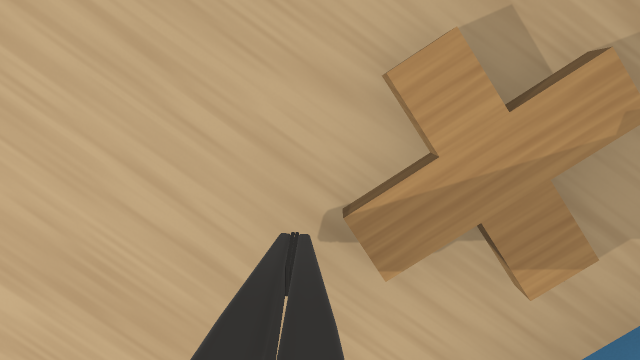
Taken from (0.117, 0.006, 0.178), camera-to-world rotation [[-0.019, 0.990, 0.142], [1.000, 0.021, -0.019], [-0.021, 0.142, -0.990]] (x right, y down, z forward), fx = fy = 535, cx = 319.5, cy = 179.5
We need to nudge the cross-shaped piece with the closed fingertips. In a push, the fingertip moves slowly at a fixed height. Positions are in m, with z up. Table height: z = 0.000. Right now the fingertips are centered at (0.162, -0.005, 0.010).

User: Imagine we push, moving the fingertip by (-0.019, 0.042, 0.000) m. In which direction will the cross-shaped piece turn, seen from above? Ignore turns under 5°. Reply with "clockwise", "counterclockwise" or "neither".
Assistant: neither

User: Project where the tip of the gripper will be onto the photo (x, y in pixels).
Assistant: (427, 190)
